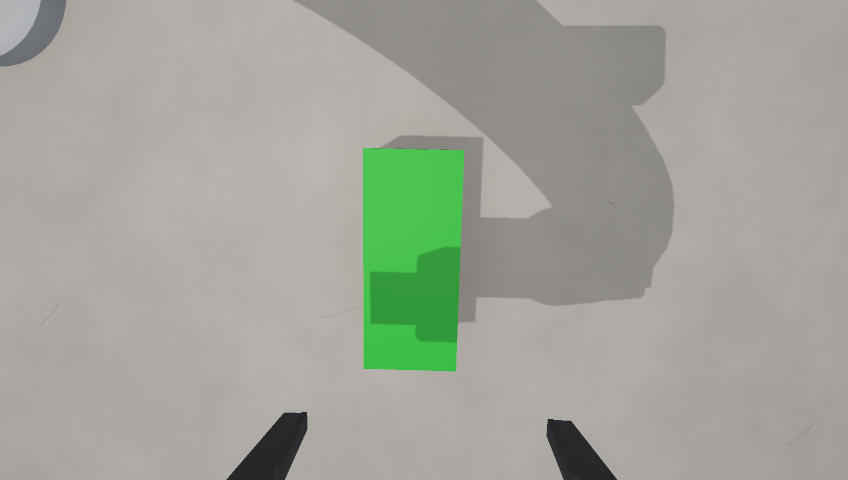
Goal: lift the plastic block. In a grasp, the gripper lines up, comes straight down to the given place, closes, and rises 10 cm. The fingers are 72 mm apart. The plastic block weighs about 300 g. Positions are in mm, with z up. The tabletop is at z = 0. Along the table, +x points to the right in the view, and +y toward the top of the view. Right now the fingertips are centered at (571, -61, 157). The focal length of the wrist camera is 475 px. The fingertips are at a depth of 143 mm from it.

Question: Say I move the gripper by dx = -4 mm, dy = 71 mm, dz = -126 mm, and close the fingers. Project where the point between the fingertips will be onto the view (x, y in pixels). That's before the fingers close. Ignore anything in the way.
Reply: (423, 168)

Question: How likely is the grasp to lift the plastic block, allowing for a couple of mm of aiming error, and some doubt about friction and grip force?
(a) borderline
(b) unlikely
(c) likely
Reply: c

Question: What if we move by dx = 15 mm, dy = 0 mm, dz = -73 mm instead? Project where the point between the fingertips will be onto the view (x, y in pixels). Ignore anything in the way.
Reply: (461, 331)

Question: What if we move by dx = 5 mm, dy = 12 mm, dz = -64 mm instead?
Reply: (440, 313)
